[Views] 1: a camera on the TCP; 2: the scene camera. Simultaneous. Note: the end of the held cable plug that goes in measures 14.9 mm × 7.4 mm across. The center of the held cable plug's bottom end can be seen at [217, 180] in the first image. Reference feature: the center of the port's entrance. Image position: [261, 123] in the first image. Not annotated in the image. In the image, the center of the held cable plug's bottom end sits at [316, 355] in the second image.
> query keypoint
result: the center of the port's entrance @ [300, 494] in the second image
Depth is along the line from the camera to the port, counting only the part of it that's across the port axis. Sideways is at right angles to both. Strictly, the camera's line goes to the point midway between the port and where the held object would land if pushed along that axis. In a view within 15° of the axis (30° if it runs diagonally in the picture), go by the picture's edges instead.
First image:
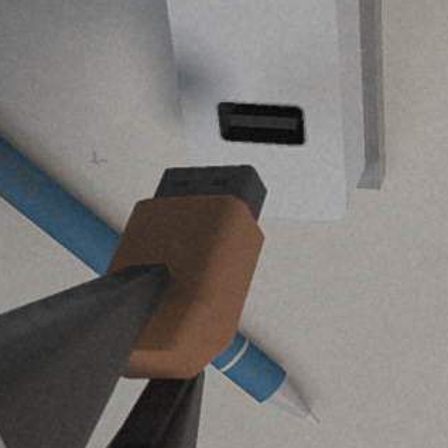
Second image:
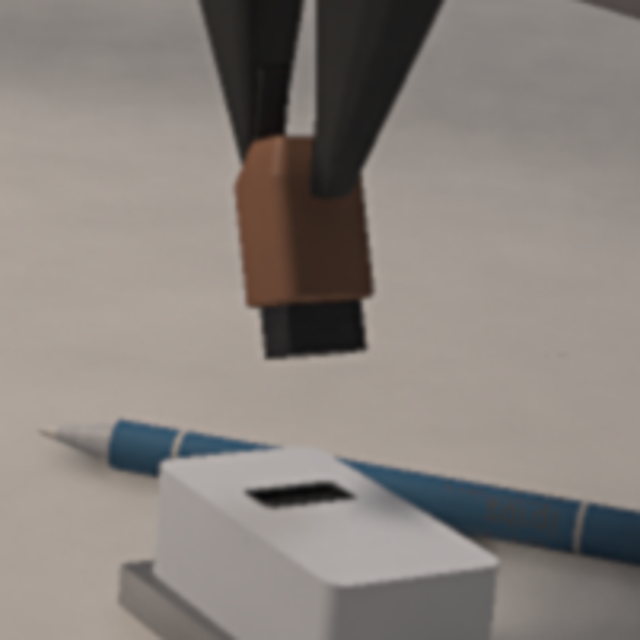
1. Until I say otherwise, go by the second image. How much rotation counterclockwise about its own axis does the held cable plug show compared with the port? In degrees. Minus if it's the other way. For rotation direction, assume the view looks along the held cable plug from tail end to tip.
9.1
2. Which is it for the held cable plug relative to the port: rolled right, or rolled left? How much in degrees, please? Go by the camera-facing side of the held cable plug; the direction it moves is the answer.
9.1° right
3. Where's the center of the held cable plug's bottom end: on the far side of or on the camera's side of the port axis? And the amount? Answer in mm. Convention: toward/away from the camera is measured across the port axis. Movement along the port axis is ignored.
0.5 mm to the camera's side
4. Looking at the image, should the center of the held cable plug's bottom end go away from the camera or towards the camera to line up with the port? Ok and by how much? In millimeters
0.5 mm away
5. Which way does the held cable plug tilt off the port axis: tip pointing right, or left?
Right
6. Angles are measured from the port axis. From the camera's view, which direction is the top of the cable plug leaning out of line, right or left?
Left
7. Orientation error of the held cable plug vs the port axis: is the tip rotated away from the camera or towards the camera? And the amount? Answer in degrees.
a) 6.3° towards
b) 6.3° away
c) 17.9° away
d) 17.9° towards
d
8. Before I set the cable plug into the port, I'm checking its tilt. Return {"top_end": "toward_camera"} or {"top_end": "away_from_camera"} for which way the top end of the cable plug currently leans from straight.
{"top_end": "away_from_camera"}
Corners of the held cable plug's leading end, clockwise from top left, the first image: [162, 166], [253, 163], [269, 193], [182, 196]
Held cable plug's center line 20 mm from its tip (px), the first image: [177, 286]
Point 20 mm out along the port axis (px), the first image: [223, 178]
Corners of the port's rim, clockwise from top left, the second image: [242, 491], [330, 481], [357, 498], [268, 508]
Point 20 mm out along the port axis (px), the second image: [310, 367]
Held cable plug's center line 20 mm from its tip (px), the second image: [302, 222]
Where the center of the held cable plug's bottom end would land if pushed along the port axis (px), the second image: [304, 496]
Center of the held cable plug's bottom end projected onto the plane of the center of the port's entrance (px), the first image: [259, 119]
